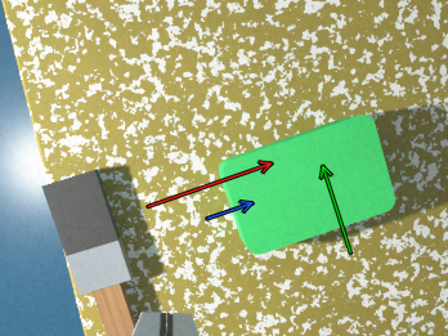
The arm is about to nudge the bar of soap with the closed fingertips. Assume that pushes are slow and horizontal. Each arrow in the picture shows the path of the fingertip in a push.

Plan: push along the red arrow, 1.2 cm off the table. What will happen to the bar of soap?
It slides, and turns clockwise by about 25° (seen from above).
